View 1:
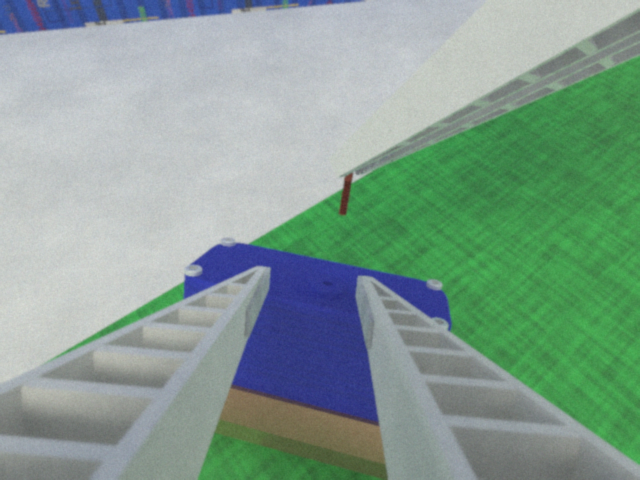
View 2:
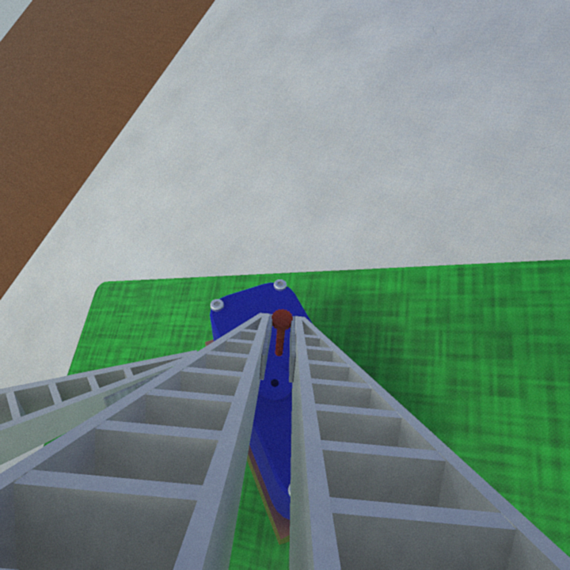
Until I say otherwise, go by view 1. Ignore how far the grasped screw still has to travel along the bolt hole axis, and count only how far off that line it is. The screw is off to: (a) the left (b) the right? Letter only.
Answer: b
